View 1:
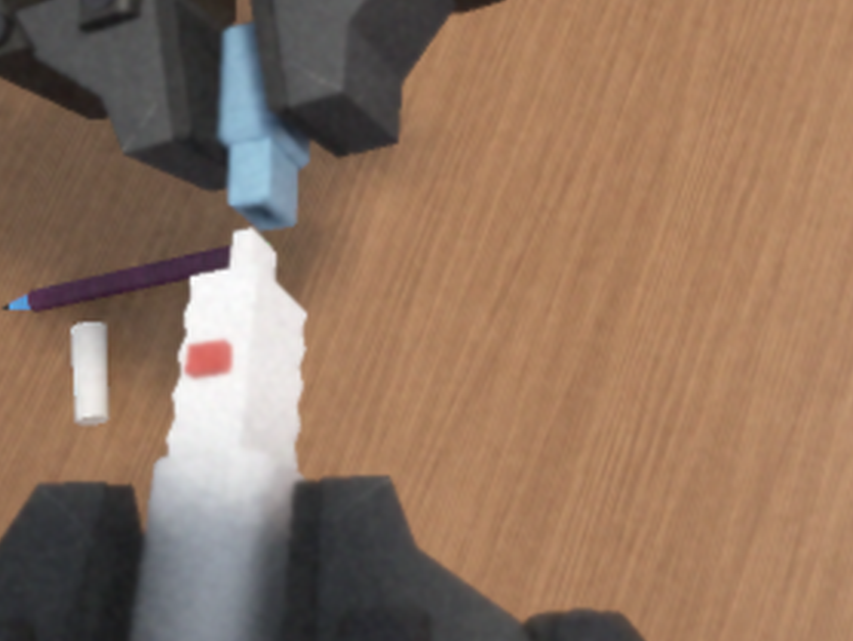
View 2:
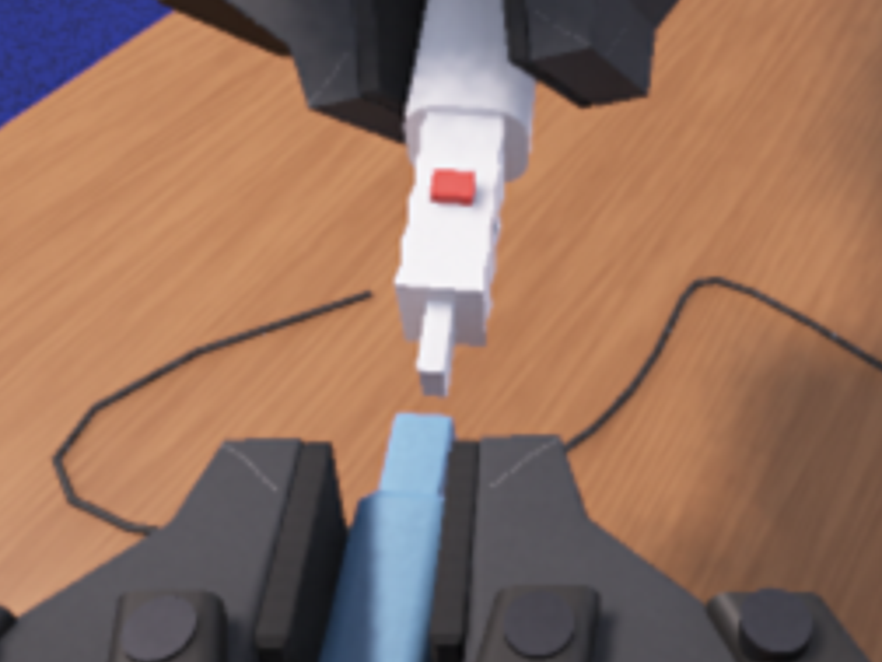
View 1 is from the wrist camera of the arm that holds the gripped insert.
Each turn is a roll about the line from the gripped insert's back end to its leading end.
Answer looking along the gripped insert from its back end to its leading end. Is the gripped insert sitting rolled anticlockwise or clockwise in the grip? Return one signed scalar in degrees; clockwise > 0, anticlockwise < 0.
-22
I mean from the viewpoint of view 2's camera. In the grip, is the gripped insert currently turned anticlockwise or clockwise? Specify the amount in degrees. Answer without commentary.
22° clockwise
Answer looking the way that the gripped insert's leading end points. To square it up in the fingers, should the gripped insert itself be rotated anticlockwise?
No
